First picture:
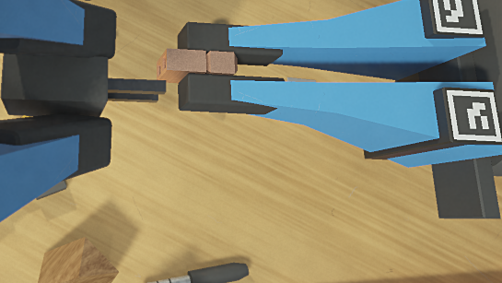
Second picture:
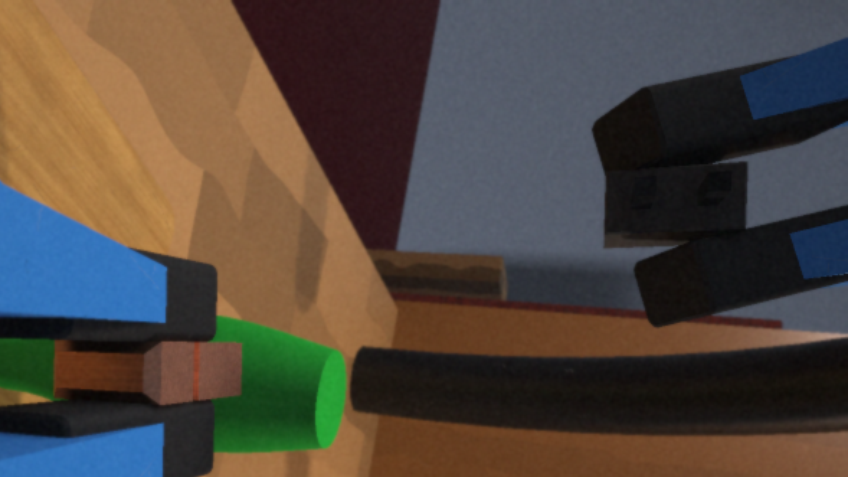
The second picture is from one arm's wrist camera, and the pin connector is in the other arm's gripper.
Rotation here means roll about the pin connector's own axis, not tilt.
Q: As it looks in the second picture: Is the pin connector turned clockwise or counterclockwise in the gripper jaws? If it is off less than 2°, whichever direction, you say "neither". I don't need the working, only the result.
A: clockwise
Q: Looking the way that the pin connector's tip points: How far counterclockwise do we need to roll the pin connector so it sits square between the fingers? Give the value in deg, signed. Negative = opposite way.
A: -16
